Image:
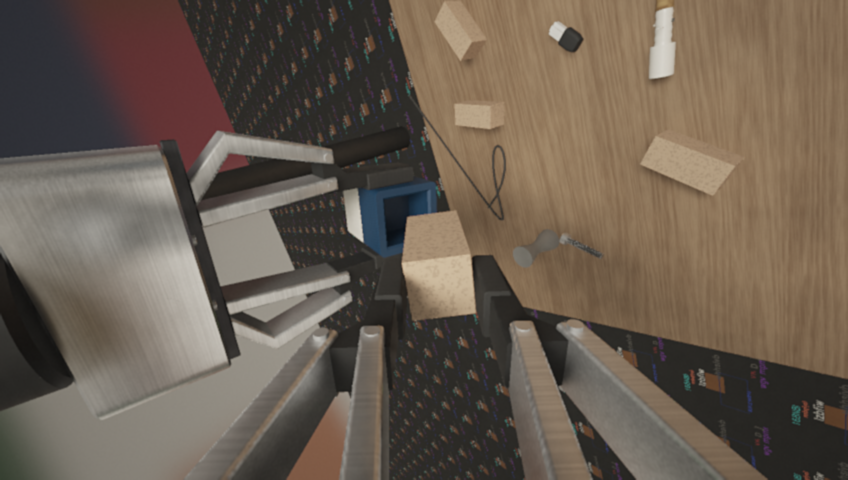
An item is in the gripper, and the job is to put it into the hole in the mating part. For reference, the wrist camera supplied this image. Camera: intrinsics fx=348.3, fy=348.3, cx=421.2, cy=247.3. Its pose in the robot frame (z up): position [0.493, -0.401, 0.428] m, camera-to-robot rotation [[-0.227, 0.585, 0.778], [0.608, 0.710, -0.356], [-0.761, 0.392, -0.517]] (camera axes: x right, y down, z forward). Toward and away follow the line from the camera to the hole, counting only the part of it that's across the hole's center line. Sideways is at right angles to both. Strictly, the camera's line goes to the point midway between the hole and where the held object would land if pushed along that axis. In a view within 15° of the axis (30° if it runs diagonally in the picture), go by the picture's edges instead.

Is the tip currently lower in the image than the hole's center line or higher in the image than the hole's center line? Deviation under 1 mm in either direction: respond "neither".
lower
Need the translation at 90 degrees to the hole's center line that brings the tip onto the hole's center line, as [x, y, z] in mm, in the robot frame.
[-1.8, -1.1, -0.4]
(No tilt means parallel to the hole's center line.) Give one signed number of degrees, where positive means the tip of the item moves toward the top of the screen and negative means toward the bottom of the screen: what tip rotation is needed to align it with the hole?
-17
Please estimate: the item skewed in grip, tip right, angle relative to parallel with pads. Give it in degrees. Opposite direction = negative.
0
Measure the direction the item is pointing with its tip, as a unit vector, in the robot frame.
[0.50, -0.60, -0.63]
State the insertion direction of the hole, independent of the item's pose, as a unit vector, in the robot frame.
[0.54, -0.83, -0.12]
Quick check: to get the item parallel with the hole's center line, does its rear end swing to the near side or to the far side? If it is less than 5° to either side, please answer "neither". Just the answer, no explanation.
far side
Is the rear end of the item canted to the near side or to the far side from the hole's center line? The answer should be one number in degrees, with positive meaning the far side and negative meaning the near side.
-28
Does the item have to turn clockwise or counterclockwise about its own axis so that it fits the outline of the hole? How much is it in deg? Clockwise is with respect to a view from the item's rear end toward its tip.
clockwise, 6°
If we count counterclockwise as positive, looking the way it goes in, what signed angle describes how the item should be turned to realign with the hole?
-6°
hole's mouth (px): [408, 219]
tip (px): [434, 236]
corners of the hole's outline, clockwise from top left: [385, 200], [428, 191], [429, 236], [388, 247]
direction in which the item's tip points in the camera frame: [0.00, -0.38, 0.93]
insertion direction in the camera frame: [-0.54, -0.32, 0.78]
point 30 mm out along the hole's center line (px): [435, 233]
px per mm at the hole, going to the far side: 1.3
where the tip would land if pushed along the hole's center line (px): [408, 222]
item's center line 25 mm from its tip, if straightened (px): [461, 250]
